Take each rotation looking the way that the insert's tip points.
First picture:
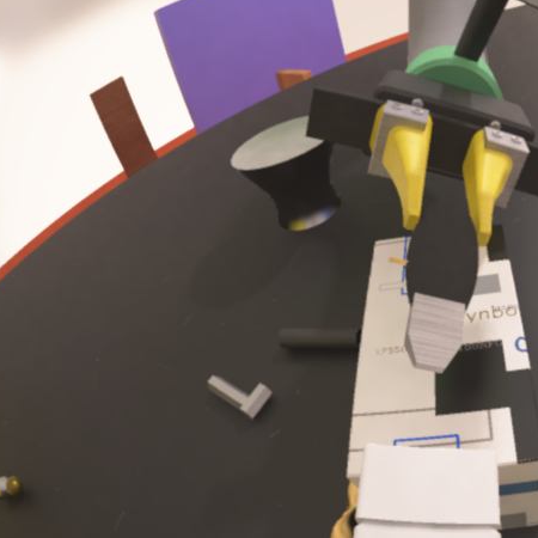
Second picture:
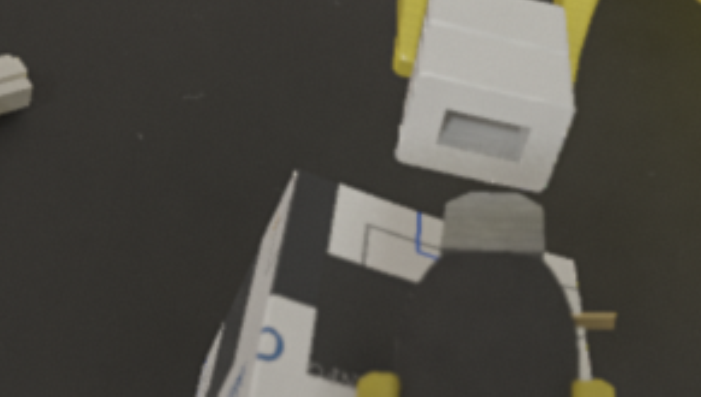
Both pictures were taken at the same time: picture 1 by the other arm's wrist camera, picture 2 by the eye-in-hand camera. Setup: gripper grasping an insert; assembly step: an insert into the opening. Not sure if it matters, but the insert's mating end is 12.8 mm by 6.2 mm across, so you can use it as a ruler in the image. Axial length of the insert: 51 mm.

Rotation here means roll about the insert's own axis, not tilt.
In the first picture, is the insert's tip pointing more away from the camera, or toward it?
Toward
